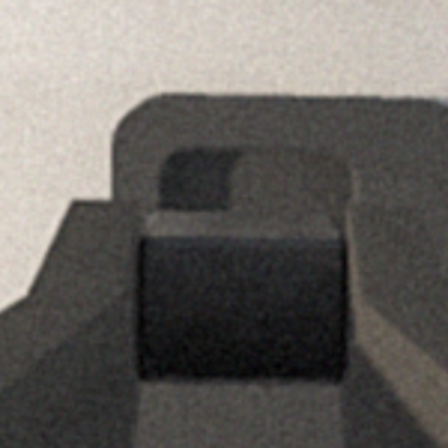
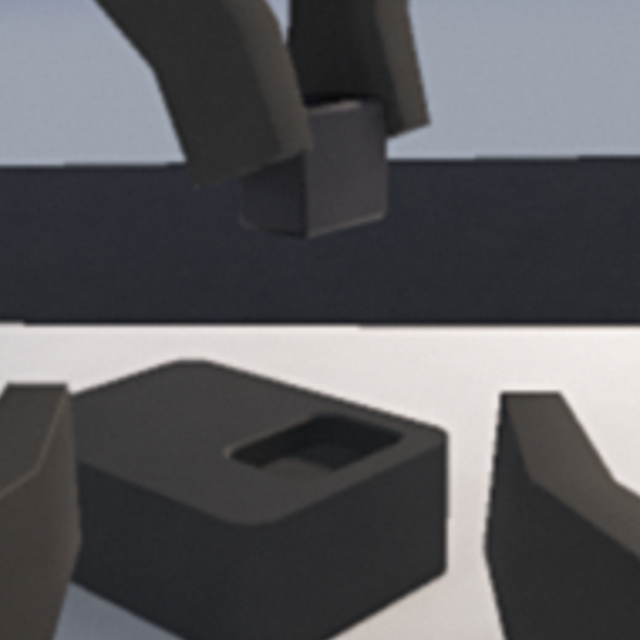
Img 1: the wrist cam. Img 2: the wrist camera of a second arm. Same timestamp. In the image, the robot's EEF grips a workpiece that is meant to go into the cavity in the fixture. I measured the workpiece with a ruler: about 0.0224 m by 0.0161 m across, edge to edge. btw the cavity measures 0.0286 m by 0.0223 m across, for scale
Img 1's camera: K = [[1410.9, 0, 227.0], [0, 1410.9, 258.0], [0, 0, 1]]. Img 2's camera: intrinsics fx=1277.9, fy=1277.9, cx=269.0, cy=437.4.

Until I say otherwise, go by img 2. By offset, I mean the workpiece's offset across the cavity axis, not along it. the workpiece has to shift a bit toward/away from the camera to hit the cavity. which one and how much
toward, 2.0 mm
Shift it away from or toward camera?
Toward
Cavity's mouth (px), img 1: [257, 226]
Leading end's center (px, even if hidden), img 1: [241, 277]
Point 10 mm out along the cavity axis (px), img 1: [258, 236]
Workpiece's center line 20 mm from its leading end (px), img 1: [242, 311]
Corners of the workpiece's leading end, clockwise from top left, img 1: [156, 217], [328, 220], [324, 337], [155, 334]
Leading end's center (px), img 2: [315, 222]
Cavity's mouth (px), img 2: [314, 443]
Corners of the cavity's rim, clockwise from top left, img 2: [218, 451], [323, 410], [409, 435], [304, 482]
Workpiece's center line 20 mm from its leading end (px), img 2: [311, 106]
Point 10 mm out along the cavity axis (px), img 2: [313, 393]
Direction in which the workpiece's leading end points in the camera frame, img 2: [0.05, 0.93, 0.37]
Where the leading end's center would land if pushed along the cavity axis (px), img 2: [322, 439]
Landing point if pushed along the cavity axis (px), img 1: [241, 228]
